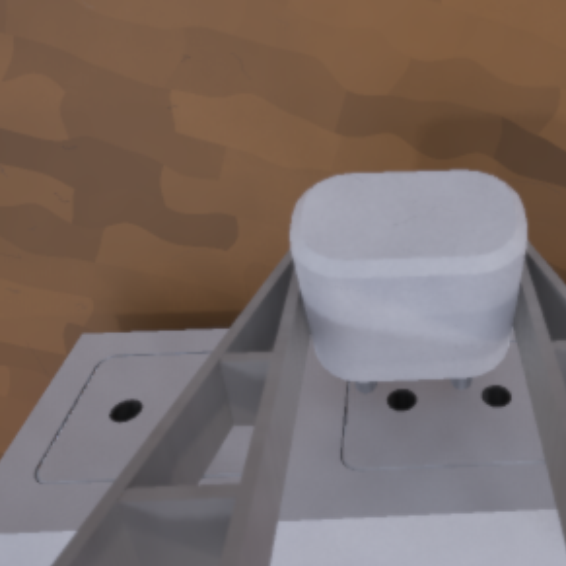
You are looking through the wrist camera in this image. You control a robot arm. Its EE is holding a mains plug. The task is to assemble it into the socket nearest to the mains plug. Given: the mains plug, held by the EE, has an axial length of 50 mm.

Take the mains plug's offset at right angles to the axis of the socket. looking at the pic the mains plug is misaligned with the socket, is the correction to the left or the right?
to the right
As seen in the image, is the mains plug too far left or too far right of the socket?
Too far left
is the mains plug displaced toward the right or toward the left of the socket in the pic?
toward the left
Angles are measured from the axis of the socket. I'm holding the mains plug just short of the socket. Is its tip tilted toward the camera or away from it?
Away from the camera.
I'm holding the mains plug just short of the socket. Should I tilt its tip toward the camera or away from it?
Toward the camera.
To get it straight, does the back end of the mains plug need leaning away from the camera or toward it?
Away from the camera
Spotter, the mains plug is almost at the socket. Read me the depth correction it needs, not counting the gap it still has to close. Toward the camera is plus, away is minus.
+1.4 mm
